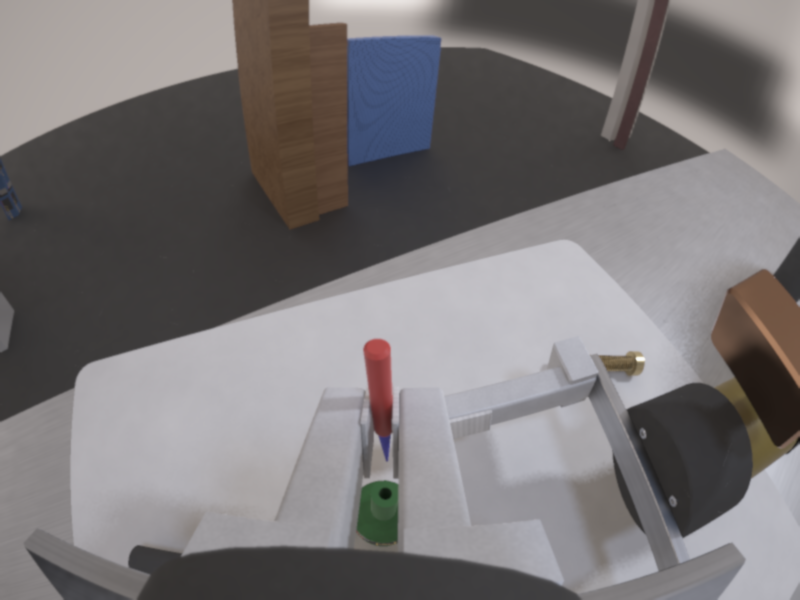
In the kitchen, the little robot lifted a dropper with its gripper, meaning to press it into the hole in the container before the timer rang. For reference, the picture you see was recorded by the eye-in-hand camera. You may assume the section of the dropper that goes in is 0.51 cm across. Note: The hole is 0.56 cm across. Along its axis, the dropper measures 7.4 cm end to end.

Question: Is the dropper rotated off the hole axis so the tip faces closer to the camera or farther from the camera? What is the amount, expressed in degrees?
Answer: 1° closer
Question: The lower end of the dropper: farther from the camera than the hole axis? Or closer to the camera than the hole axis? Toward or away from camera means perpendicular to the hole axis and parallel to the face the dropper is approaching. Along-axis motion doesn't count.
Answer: Farther
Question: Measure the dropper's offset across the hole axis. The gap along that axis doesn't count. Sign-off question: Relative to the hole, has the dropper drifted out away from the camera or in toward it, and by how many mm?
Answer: Out away from the camera, 10.3 mm
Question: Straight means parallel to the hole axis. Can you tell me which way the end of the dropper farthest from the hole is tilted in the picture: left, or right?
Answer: Left
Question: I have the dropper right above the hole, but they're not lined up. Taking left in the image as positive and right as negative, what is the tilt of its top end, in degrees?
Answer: 4°
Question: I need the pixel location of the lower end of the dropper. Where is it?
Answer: [387, 460]
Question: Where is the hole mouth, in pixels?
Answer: [385, 493]
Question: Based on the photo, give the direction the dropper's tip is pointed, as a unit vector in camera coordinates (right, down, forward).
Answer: [0.01, 0.70, 0.71]
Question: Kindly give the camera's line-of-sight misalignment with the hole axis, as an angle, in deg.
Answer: 15
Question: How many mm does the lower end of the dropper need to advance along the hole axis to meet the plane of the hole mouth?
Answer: Unclear from nearly end-on: about 9 to 26 mm. A side view would settle it.
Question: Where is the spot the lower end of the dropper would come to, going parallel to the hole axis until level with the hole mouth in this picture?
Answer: [386, 470]
